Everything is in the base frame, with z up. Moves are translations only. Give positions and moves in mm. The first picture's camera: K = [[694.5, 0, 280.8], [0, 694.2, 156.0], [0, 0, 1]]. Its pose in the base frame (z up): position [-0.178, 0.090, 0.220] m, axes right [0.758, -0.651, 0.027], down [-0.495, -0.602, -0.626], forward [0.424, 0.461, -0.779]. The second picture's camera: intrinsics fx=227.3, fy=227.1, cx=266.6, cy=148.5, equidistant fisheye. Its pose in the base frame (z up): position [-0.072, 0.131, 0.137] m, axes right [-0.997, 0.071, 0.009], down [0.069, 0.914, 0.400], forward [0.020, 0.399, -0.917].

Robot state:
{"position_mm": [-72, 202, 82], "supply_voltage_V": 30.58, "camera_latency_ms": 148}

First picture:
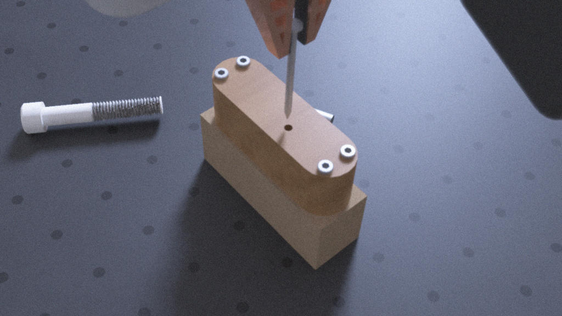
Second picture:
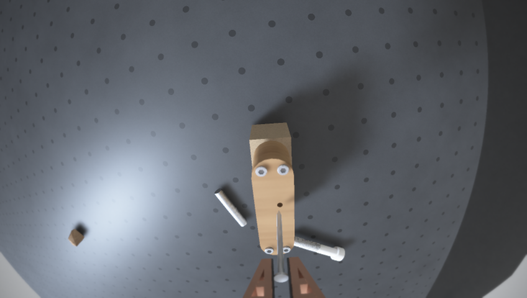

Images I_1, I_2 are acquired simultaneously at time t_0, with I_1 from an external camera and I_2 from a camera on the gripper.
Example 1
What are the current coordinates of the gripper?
[-72, 202, 82]

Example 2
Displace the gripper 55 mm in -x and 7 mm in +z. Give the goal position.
[-127, 202, 89]
